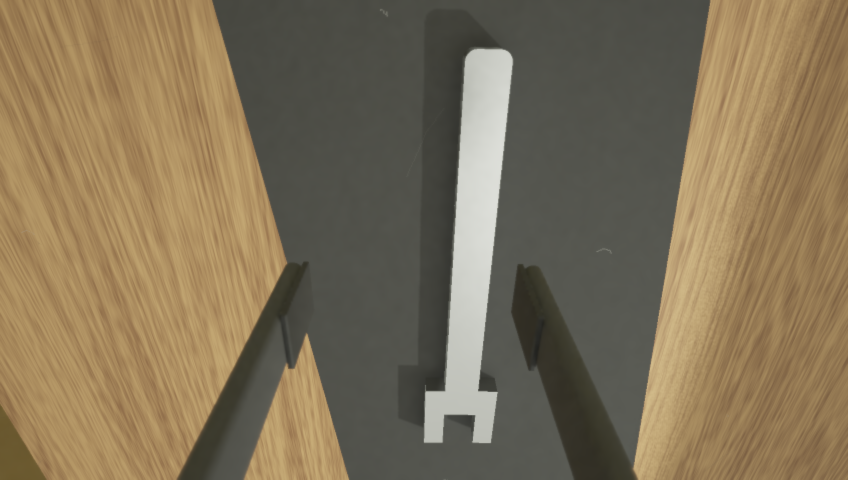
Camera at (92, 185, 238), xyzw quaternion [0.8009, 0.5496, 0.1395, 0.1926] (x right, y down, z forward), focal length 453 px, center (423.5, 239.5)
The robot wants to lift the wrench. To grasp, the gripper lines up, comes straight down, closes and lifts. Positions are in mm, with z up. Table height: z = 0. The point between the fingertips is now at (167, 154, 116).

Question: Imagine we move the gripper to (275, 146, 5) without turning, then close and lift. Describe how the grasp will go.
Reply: It's held firmly, and lifts cleanly.

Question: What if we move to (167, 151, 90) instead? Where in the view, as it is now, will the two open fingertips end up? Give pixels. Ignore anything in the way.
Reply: (319, 250) and (493, 252)

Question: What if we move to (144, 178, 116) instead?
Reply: (351, 201) and (573, 204)
